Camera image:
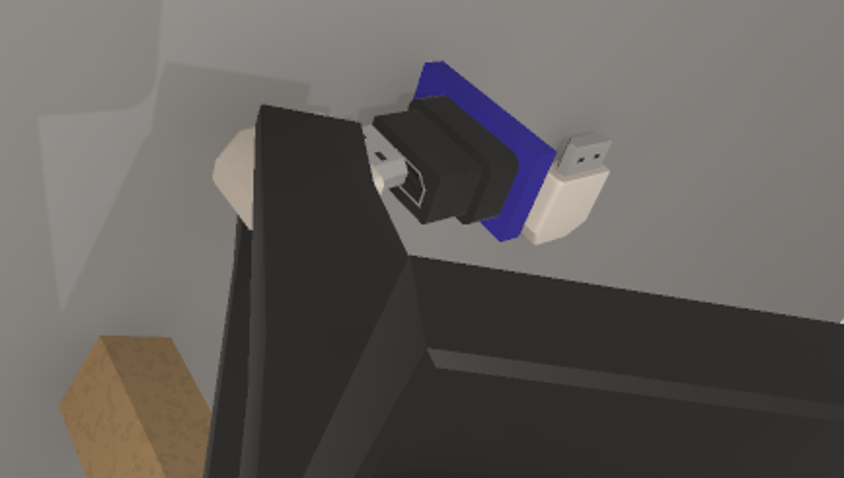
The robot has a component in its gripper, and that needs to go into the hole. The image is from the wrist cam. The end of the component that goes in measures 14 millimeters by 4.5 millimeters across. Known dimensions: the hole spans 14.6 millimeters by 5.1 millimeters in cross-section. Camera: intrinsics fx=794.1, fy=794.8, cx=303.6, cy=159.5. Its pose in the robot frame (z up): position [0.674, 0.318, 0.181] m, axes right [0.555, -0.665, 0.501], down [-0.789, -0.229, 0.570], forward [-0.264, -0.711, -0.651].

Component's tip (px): (384, 149)
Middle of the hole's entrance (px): (398, 168)
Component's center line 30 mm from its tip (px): (246, 189)
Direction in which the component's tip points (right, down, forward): [0.81, -0.23, 0.54]
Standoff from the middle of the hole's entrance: 2 mm
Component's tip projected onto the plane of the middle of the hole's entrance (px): (392, 148)
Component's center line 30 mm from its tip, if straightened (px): (240, 176)
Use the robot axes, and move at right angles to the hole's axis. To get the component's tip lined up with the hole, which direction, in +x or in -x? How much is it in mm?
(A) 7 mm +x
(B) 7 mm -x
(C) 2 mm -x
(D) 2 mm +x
C
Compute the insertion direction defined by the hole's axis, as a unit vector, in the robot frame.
[0.45, -0.89, 0.00]
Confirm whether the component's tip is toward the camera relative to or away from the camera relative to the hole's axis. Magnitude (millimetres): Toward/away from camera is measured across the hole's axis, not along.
Away, 1 mm
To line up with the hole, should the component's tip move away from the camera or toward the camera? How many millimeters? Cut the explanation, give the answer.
Toward, 1 mm
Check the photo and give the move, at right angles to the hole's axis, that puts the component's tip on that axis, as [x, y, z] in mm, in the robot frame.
[-2.2, -1.1, 3.3]
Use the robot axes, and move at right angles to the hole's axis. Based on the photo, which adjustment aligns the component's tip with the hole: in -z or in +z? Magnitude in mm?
+z, 3 mm
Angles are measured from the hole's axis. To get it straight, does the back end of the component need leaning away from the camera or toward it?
Away from the camera
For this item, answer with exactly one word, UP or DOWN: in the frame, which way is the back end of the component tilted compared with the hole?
DOWN
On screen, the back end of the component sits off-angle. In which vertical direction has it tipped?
Down
